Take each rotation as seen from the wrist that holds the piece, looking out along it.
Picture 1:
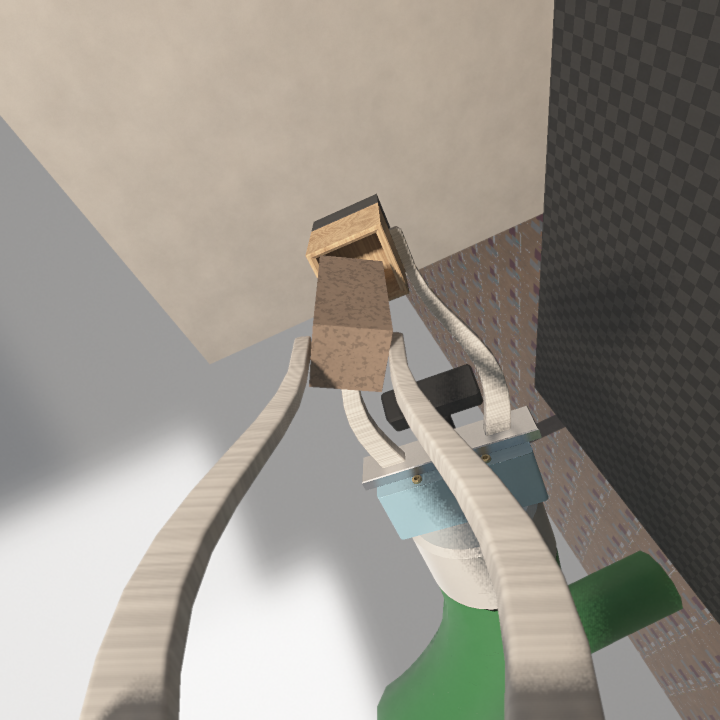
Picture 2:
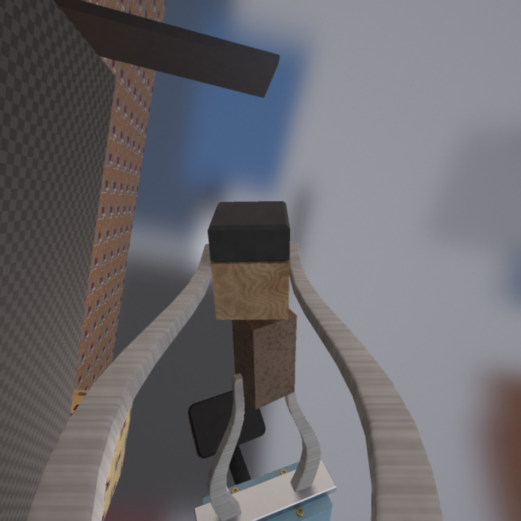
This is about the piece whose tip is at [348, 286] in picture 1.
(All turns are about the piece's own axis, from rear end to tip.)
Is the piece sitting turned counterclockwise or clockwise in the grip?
clockwise
